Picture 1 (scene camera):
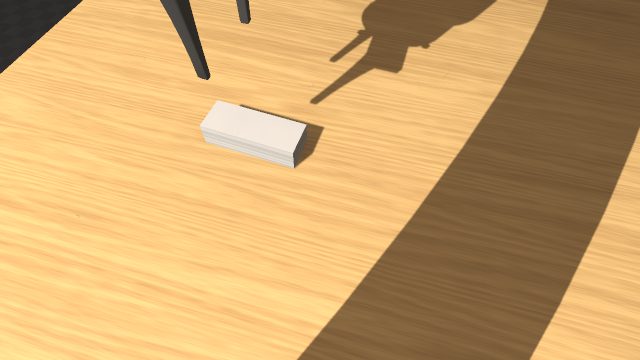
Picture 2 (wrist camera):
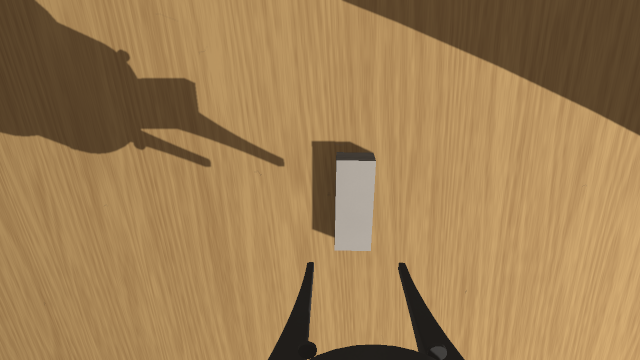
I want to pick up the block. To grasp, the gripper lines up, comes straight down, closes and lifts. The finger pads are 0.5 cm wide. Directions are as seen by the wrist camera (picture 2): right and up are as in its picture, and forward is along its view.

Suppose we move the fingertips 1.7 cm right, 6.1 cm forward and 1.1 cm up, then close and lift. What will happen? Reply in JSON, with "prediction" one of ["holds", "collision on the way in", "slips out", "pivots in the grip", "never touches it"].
{"prediction": "collision on the way in"}
